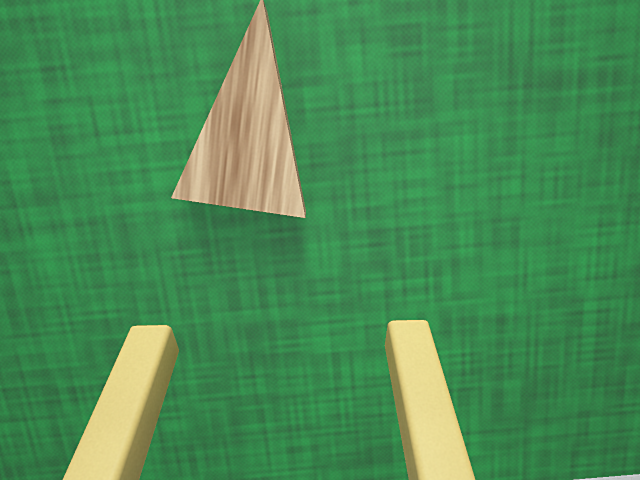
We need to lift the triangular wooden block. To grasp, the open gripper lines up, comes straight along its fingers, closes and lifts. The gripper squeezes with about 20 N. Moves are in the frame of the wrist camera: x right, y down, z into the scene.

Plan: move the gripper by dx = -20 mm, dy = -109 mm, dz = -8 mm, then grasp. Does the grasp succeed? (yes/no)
no
